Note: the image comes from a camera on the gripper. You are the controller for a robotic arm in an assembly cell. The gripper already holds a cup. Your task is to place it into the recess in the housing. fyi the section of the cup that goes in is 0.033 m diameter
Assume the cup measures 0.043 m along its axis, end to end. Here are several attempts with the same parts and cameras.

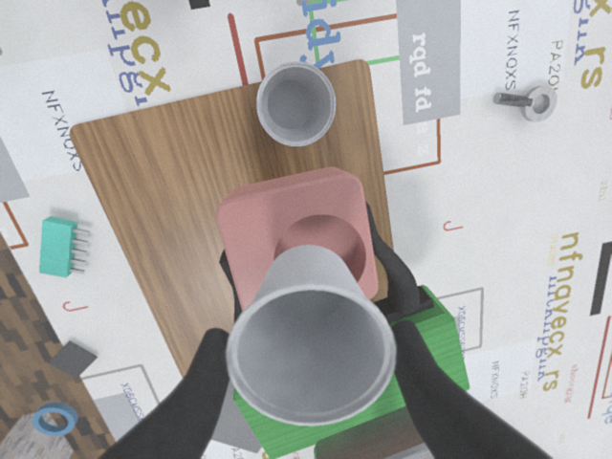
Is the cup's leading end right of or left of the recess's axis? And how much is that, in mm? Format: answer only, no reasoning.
7.7 mm left

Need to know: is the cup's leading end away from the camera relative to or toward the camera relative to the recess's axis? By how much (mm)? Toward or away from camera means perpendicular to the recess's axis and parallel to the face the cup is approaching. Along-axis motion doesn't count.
0.7 mm away

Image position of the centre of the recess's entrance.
(320, 260)

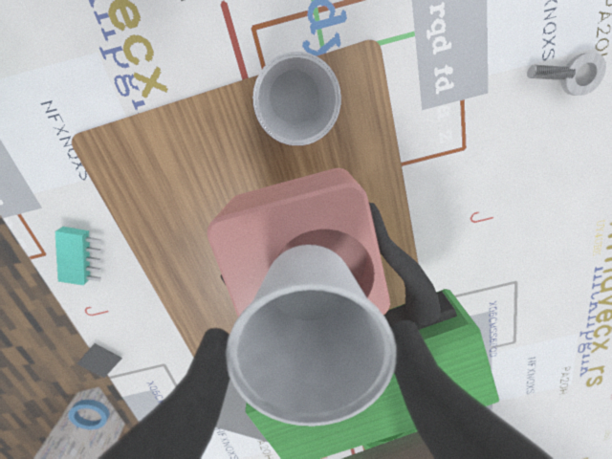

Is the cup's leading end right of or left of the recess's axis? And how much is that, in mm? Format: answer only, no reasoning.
6.1 mm left

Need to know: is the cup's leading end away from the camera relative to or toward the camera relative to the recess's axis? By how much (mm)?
0.6 mm toward

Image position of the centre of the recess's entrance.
(323, 277)

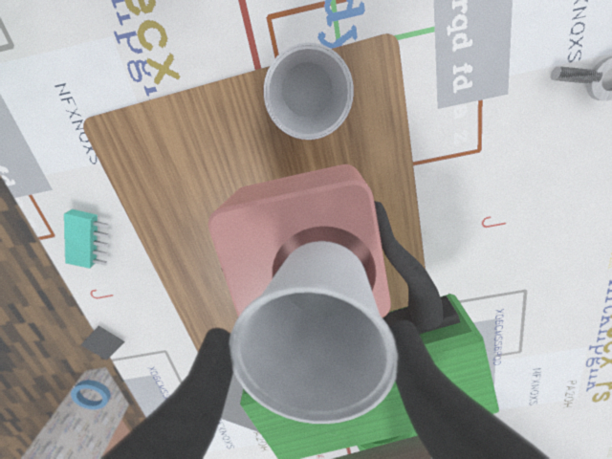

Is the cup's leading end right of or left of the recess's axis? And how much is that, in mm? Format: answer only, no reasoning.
0.3 mm left

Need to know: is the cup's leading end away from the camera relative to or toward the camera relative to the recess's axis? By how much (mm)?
0.1 mm away

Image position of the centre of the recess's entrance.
(323, 275)

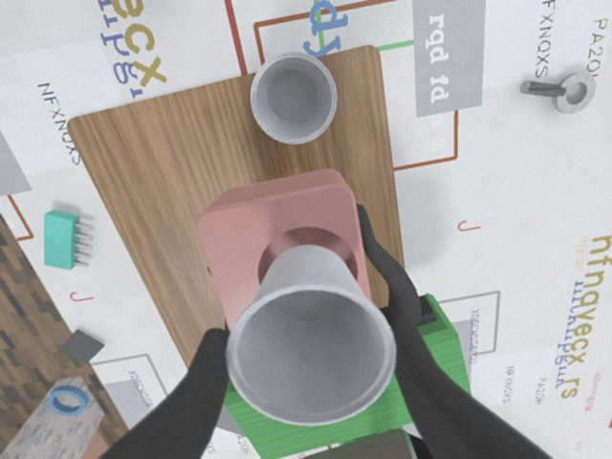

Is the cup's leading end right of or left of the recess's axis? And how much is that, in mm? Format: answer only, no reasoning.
0.0 mm

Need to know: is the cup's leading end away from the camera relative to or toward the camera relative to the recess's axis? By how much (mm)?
0.0 mm

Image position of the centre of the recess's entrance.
(307, 274)

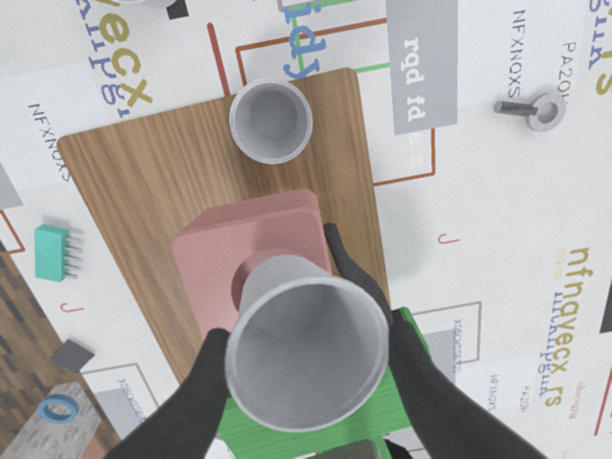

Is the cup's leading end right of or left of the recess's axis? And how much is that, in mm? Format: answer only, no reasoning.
2.8 mm right

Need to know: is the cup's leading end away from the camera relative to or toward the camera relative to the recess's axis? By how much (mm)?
6.8 mm toward

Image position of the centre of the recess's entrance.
(278, 292)

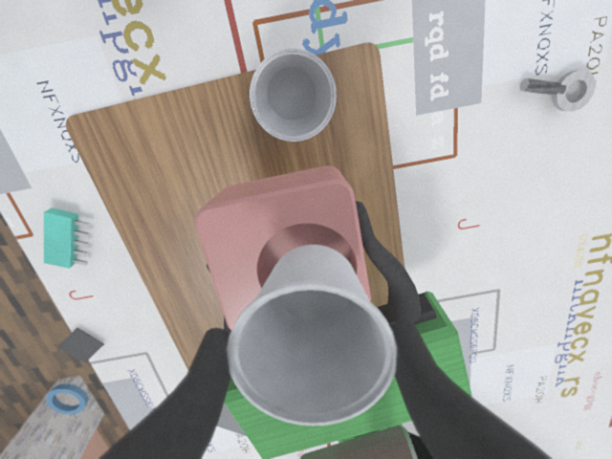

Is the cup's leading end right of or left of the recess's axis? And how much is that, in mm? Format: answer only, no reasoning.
2.2 mm right

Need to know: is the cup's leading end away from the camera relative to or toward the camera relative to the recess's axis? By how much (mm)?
1.4 mm away

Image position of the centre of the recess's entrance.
(307, 271)
